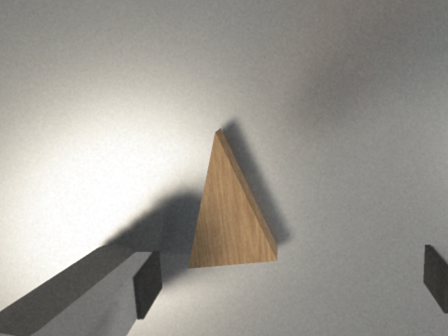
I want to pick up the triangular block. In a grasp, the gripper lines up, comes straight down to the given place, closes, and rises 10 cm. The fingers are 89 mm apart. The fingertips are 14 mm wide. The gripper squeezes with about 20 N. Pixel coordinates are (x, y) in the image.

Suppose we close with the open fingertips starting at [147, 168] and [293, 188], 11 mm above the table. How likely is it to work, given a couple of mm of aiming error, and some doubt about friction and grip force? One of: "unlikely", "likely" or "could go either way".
likely
